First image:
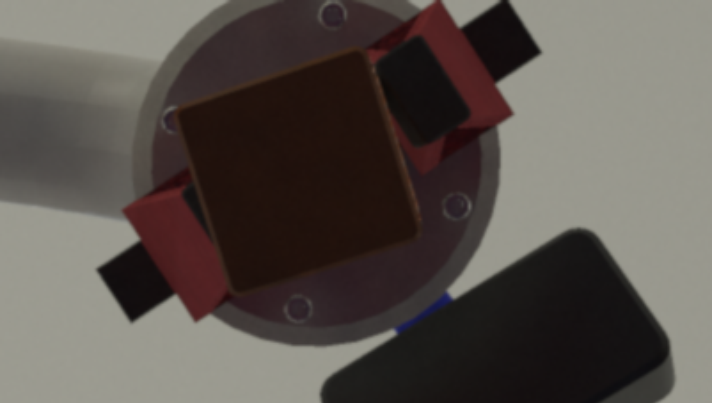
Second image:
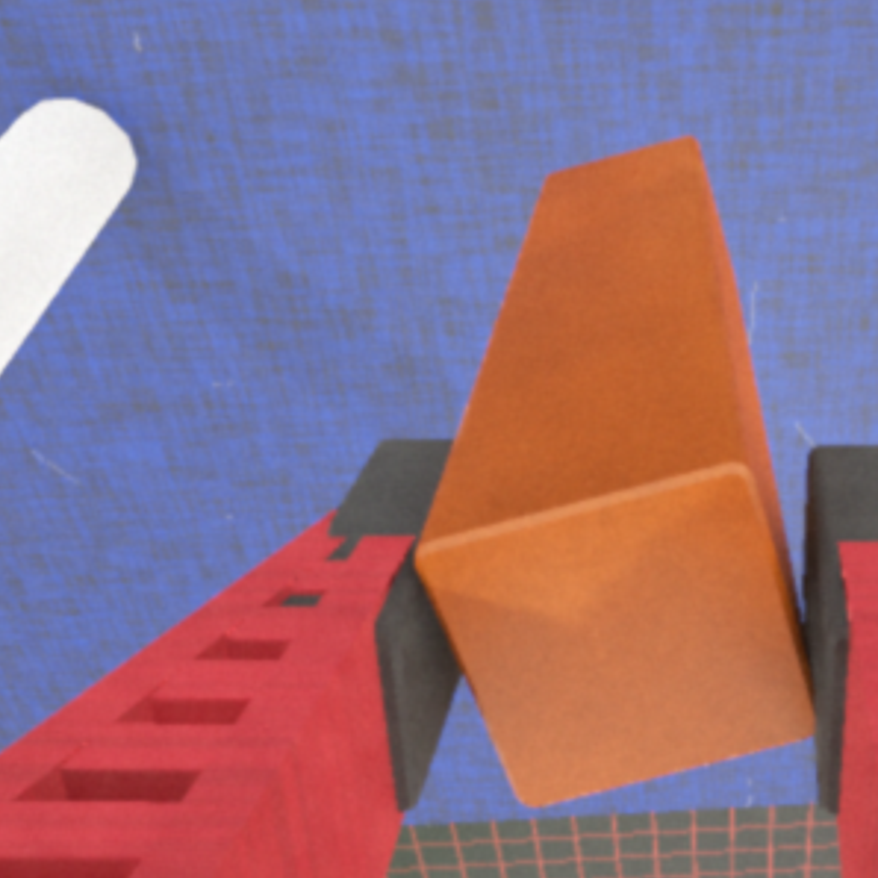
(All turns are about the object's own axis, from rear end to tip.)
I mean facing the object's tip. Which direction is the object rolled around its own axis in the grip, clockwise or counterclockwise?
Clockwise
